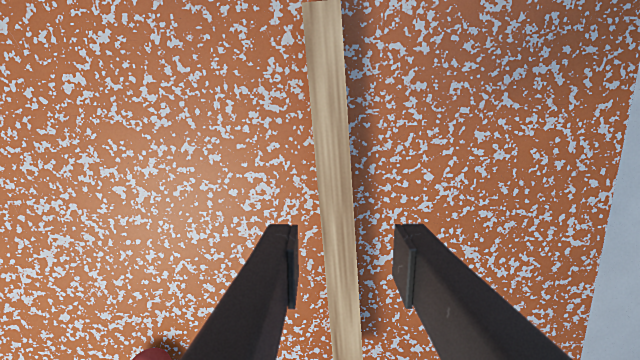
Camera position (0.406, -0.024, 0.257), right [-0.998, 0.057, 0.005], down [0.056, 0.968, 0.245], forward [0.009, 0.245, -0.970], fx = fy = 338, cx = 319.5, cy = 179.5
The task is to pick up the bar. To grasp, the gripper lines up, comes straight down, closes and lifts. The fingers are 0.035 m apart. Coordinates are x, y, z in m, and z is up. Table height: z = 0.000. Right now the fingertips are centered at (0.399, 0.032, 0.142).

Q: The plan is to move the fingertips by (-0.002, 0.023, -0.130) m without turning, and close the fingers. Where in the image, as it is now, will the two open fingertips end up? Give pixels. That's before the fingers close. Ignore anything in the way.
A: (312, 201) and (358, 201)

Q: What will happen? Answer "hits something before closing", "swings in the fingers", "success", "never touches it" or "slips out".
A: success
